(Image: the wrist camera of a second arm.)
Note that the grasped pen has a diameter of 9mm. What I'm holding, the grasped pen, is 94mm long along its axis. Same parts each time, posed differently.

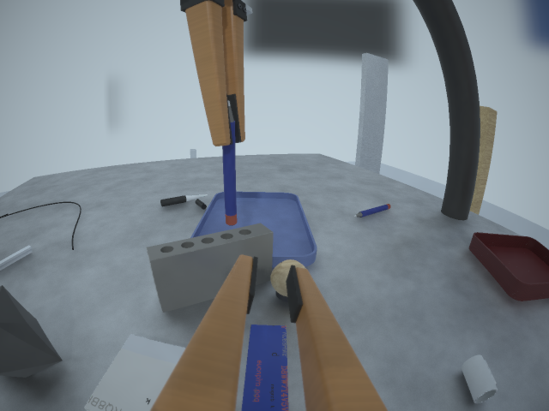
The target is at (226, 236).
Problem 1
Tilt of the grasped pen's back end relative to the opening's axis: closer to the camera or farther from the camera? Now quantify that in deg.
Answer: 8 deg closer
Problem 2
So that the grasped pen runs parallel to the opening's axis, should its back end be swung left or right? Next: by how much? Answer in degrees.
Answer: 1 deg right
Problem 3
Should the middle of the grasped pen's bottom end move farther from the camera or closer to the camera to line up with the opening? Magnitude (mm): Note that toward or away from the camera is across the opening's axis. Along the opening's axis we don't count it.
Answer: 6.0 mm closer
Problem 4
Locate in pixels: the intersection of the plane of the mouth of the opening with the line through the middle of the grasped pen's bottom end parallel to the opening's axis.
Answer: (231, 232)
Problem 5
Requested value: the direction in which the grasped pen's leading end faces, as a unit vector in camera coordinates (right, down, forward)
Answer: [-0.04, 0.87, 0.49]

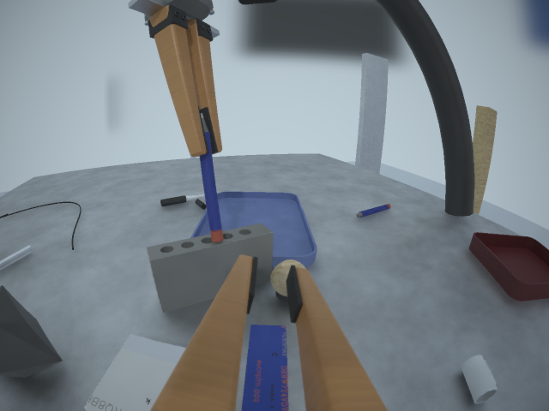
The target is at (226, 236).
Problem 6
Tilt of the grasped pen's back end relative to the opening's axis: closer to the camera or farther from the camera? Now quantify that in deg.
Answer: 9 deg farther
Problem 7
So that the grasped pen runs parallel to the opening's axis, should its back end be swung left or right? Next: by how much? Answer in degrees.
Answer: 6 deg right
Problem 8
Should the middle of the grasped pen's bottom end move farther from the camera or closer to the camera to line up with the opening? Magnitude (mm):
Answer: 8.6 mm farther
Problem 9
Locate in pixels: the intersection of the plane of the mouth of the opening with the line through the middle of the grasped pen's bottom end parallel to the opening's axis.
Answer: (218, 241)
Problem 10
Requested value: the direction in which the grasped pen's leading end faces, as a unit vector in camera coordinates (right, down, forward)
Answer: [0.10, 0.97, 0.23]

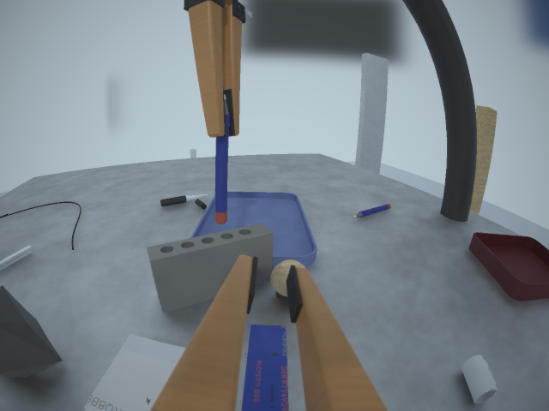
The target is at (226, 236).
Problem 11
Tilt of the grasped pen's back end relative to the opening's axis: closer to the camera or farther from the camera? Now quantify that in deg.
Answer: 4 deg farther
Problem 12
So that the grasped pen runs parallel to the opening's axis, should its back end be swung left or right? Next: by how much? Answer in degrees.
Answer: 2 deg left
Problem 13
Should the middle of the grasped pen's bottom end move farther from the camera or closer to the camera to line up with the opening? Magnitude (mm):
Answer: 1.2 mm farther
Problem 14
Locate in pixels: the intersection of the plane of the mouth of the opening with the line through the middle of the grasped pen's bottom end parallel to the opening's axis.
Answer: (221, 237)
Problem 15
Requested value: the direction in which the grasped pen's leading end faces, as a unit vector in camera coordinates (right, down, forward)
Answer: [-0.06, 0.95, 0.30]

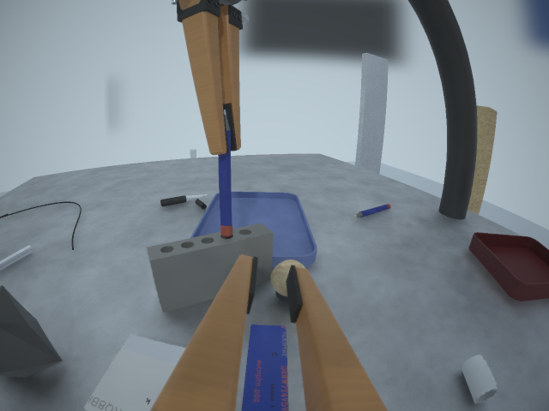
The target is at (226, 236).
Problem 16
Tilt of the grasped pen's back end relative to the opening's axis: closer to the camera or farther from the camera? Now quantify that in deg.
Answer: 0 deg
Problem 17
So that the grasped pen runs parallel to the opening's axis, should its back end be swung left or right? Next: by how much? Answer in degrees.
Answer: 0 deg
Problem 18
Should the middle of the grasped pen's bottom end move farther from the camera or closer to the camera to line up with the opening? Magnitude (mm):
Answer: 0.0 mm
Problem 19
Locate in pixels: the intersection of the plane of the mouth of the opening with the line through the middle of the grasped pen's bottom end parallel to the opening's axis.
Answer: (226, 236)
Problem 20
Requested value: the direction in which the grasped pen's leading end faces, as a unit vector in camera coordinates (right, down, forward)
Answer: [-0.03, 0.93, 0.36]

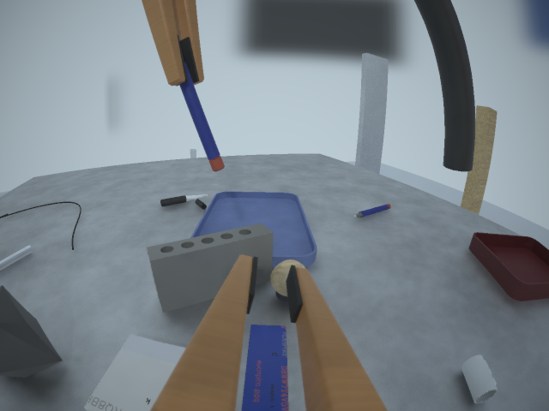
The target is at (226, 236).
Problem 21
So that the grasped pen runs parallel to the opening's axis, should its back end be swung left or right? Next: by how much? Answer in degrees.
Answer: 20 deg right
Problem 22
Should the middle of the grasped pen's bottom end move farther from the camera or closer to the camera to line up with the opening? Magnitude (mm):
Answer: 2.3 mm farther
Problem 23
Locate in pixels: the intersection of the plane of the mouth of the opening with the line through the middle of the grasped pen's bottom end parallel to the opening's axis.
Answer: (221, 237)
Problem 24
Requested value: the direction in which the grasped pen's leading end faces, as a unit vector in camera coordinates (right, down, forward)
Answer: [0.31, 0.87, 0.39]

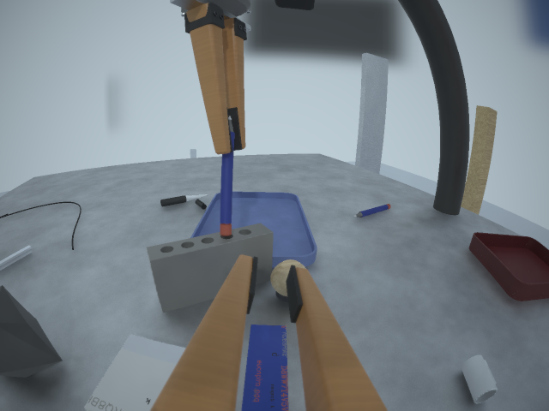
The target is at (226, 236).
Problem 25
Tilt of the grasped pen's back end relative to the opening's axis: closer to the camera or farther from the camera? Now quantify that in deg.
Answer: 20 deg farther
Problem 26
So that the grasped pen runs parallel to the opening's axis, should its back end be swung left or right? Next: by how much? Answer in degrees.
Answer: 3 deg left
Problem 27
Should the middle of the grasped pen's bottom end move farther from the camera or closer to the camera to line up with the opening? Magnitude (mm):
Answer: 3.7 mm farther
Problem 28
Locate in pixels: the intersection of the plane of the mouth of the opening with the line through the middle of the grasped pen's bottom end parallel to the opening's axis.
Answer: (225, 238)
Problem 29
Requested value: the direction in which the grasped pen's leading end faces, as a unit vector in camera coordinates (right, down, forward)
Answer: [-0.02, 1.00, 0.01]

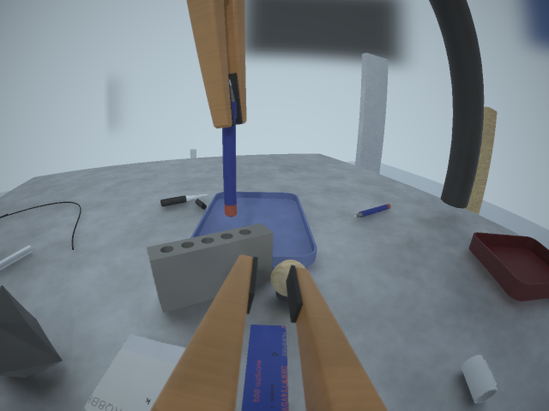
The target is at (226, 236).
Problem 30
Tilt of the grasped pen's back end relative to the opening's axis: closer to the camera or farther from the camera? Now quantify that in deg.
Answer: 5 deg closer
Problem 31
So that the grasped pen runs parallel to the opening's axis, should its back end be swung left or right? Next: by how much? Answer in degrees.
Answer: 0 deg
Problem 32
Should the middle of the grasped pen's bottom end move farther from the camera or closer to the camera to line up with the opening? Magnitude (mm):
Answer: 6.6 mm farther
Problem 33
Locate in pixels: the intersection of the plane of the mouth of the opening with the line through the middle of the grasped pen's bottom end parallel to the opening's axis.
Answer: (231, 239)
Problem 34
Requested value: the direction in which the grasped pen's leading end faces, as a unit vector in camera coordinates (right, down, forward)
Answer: [-0.03, 0.90, 0.43]
